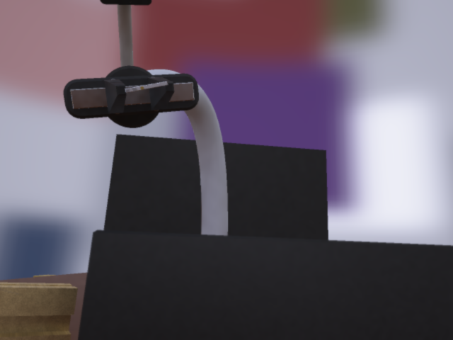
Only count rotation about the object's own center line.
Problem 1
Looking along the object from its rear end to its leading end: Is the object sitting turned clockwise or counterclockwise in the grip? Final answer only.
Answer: clockwise
